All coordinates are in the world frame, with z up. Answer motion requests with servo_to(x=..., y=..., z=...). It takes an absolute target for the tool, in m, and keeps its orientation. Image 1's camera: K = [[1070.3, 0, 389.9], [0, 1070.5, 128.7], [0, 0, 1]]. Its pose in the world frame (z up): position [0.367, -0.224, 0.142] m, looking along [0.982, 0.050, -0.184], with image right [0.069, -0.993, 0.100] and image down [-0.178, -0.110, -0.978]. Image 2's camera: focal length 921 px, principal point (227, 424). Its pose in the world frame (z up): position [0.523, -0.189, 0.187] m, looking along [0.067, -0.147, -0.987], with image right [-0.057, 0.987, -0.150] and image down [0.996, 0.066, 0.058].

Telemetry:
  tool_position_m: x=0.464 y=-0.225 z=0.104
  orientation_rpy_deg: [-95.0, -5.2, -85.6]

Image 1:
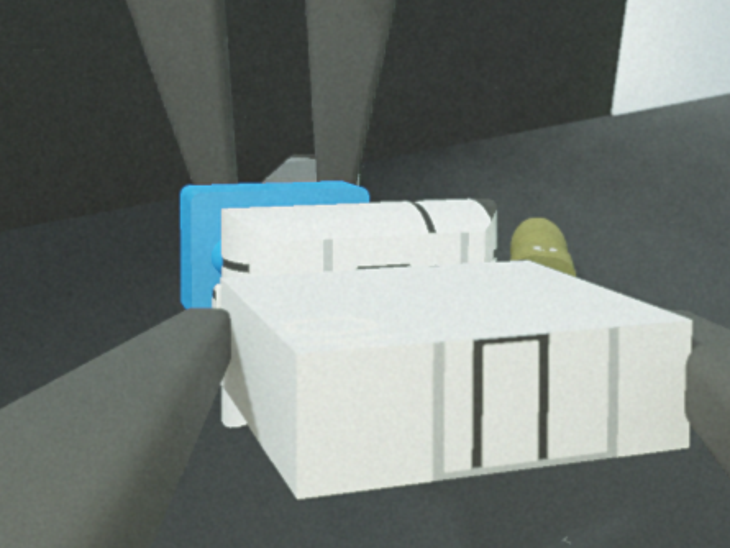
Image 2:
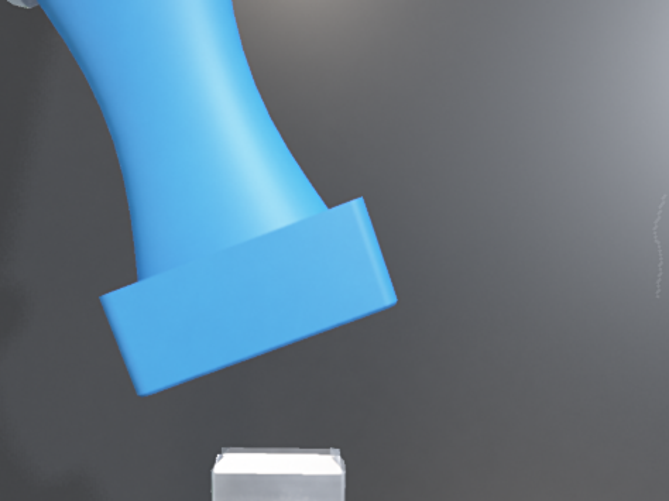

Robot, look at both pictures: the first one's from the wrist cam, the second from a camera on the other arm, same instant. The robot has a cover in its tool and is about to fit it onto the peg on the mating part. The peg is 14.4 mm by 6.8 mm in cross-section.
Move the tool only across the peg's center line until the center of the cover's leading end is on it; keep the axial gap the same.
servo_to(x=0.463, y=-0.224, z=0.098)

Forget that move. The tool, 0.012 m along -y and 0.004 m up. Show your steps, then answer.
Now at x=0.464 y=-0.225 z=0.104
Move by x=0.000 y=-0.012 z=0.004
x: 0.464 + 0.000 = 0.464
y: -0.225 - 0.012 = -0.237
z: 0.104 + 0.004 = 0.108
Answer: servo_to(x=0.464, y=-0.237, z=0.108)
